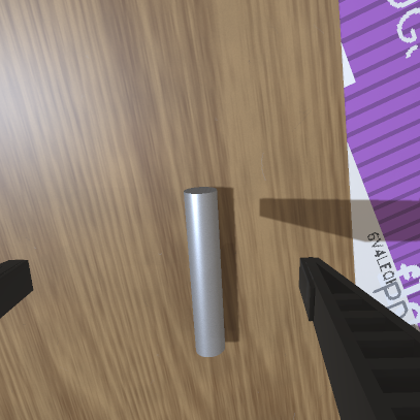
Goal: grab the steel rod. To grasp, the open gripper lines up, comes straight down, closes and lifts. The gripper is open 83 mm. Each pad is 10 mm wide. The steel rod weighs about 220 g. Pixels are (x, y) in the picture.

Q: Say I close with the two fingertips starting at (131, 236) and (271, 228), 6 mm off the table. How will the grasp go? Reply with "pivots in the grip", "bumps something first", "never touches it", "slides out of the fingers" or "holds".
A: holds
